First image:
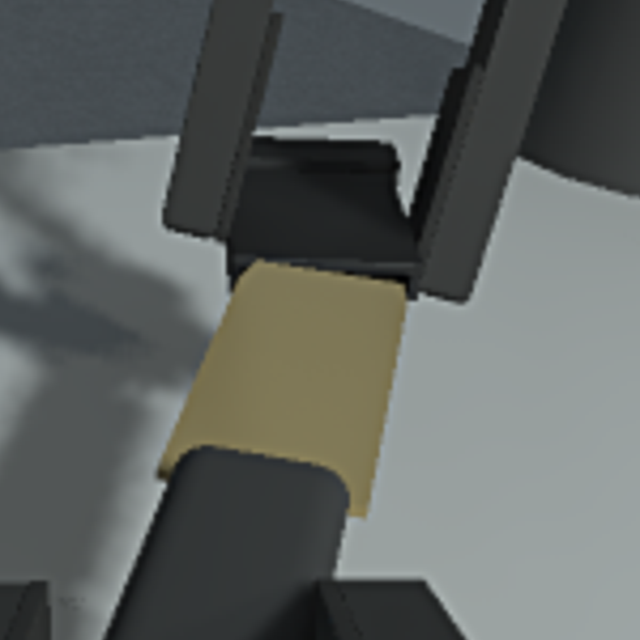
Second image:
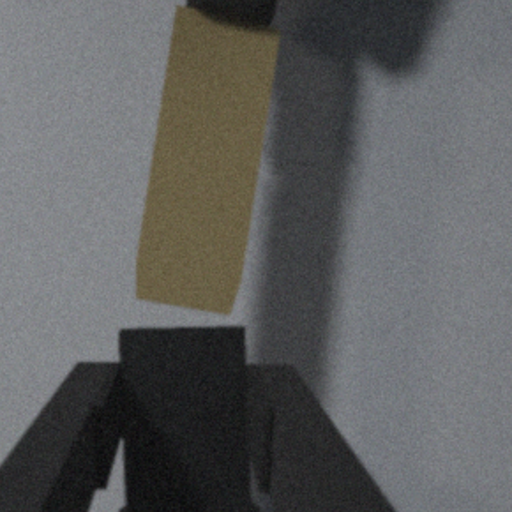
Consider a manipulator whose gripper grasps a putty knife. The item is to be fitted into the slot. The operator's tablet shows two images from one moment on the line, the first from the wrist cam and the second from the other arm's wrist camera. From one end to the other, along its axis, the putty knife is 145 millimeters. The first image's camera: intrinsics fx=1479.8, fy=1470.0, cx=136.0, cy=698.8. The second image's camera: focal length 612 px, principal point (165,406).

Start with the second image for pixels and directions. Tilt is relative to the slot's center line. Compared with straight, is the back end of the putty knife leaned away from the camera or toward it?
Away from the camera
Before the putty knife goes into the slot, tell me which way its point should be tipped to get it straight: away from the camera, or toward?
Away
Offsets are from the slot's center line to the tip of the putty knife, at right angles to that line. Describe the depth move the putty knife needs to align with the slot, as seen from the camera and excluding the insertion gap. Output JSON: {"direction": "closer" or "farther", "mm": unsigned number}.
{"direction": "farther", "mm": 2.6}
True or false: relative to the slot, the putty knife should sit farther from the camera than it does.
True
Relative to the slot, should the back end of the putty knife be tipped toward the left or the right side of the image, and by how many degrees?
Toward the left side, 11 degrees
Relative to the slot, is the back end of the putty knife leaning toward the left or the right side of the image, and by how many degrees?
Toward the right side, 11 degrees
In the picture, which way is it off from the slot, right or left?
right
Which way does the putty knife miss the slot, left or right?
right
